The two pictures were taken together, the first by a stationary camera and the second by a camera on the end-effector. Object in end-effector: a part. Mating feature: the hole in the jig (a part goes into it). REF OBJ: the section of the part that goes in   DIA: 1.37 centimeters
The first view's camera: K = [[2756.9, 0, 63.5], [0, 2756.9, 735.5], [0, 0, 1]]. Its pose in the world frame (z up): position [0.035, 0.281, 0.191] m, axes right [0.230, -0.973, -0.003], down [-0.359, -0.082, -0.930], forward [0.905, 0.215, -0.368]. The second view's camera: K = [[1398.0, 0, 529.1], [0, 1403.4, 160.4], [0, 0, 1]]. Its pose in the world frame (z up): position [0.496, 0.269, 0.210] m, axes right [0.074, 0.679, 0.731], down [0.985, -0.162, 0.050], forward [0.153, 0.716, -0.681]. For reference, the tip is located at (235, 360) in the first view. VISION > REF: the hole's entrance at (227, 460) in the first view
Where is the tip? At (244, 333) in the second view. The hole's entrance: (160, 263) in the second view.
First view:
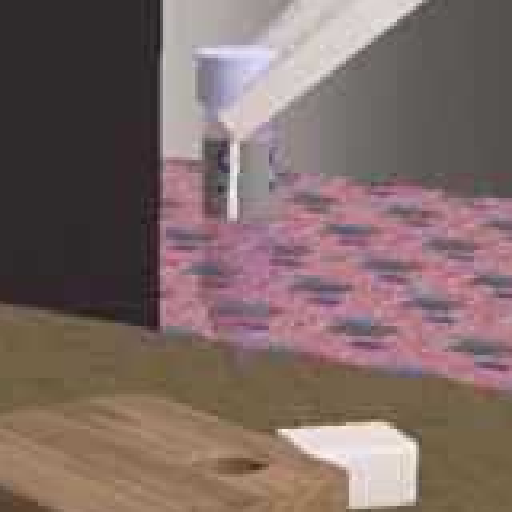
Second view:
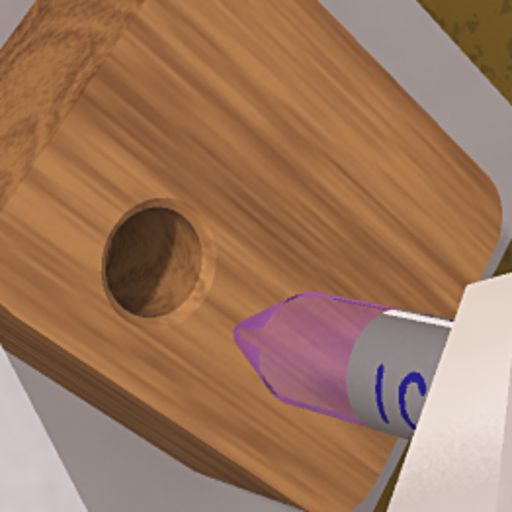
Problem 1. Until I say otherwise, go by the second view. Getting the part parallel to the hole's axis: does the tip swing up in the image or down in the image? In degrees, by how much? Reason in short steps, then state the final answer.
Tip at (244, 333)
30 mm back along its center line: (404, 372)
If it were straight, that would be at (403, 369)
The difference has a component of 3.2 px down in the image
At about 9.1 px/mm, that's 3.2 / 9.1 = 0.4 mm
Its tail end leans asin(0.4 / 30) = 1° that way, so its tip points up in the image
Answer: 1° down
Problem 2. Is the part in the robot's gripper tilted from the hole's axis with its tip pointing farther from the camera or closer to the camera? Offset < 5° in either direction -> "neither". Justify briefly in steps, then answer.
If it were straight, the part would be seen about 37° from end-on
It's seen about 37° from end-on
Its tail end leans 37 - 37 = 0°
Answer: neither
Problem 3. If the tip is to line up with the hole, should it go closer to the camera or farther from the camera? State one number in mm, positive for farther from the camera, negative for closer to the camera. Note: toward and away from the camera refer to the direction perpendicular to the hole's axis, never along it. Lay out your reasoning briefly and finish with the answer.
The second view: tip at (244, 333), hole at (160, 263)
The first view: tip at (235, 360), hole at (227, 460)
Let g be the gap along the axis, d the offset away from the second view's camera, and s the offset downward in the second view
s ≈ 6.6 mm
In the second view it looks 11.8 mm out along the axis: 0.54 g + 0.84 d - 0.03 s = 11.8
In the first view it looks 18.9 mm out along the axis: 0.96 g + 0.15 d + 0.23 s = 18.9
Solving: g = 17.6 mm, d = 2.9 mm
Answer: -2.9
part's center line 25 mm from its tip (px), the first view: (238, 229)
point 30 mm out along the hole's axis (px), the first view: (230, 304)
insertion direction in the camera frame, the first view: [0.00, 0.93, 0.37]
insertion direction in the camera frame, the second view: [-0.73, -0.05, 0.68]
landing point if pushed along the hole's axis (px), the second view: (167, 315)
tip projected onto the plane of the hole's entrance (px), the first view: (233, 450)
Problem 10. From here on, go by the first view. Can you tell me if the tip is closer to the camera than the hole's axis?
no
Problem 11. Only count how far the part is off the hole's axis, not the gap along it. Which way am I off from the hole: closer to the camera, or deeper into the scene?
Deeper into the scene.
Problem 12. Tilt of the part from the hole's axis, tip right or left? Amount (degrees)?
0°
